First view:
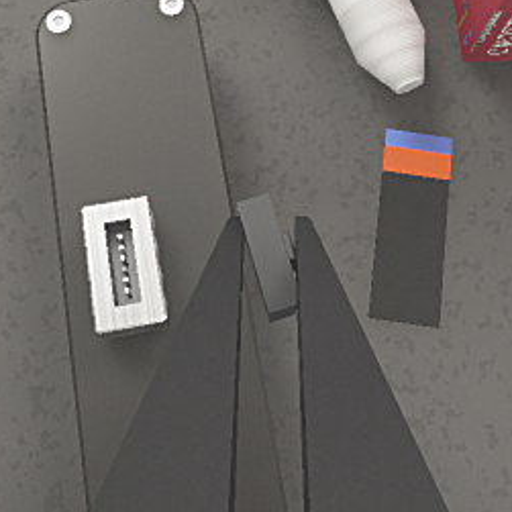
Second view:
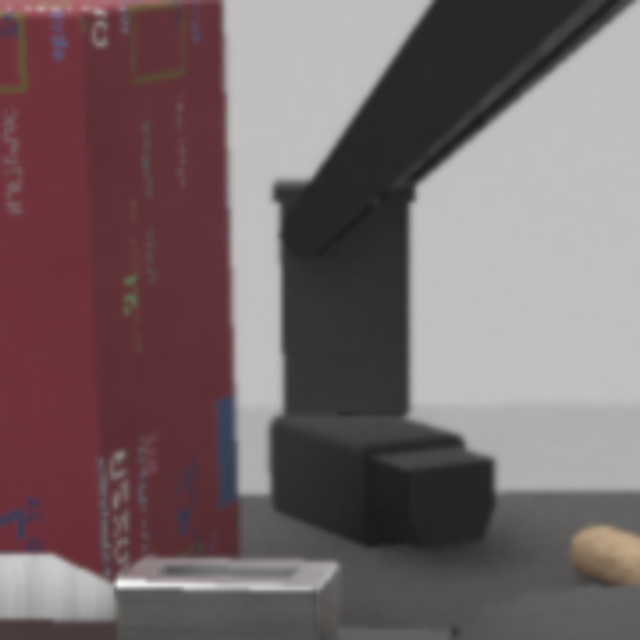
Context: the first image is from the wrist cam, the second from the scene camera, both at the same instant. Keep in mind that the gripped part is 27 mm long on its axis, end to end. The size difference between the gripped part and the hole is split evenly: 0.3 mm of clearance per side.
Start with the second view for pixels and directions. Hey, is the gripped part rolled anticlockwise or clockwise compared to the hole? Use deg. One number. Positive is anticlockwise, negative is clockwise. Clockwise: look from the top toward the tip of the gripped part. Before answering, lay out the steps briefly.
Across its tip, its midline runs from [284, 410] to [410, 411]
Matched to the hole, that would run from [285, 409] to [409, 413]
So it's rolled about 6° anticlockwise
=> 6

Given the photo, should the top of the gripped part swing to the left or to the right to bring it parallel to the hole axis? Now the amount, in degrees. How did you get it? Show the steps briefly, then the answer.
Tip at [347, 411]
20 mm back along its center line: [345, 244]
If it were straight, that would be at [344, 242]
The difference has a component of 1.0 px to the right
At about 8.54 px/mm, that's 1.0 / 8.54 = 0.1 mm
Its top leans asin(0.1 / 20) = 0° that way
=> 0°

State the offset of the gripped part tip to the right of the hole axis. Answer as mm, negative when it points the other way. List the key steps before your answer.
Tip at [347, 411], hole at [227, 571]
Gap along the axis ≈ 13.9 mm
Pushed straight in, it lands at [349, 525]
Its miss has a component of 123.2 px to the right
Scale that way ≈ 8.58 px/mm
Offset = 123.2 / 8.58 = 14.4 mm
=> 14.4

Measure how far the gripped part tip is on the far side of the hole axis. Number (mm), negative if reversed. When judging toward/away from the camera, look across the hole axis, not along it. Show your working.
Tip at [347, 411], hole at [227, 571]
Gap along the axis ≈ 13.9 mm
Pushed straight in, it lands at [349, 525]
Its miss has a component of 42.8 px further from the camera
Scale that way ≈ 1.9 px/mm
Offset = 42.8 / 1.9 = 22.5 mm
=> 22.5

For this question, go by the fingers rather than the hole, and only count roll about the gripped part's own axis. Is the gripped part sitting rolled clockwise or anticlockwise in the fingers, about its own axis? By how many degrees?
17° anticlockwise

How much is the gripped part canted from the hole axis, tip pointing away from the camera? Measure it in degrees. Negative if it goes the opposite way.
3

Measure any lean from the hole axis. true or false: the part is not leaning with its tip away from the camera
false
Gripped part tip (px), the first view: [269, 275]
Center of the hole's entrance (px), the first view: [122, 262]
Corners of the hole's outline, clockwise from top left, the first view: [103, 222], [130, 218], [142, 302], [114, 307]
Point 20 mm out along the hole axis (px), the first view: [112, 241]
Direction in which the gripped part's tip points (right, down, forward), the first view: [0.00, 0.37, 0.93]
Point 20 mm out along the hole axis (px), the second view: [222, 395]
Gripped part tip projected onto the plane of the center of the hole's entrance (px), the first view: [265, 287]

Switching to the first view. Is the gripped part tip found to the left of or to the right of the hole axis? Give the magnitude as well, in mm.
26.4 mm right

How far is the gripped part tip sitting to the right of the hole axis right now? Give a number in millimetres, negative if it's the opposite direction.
26.4
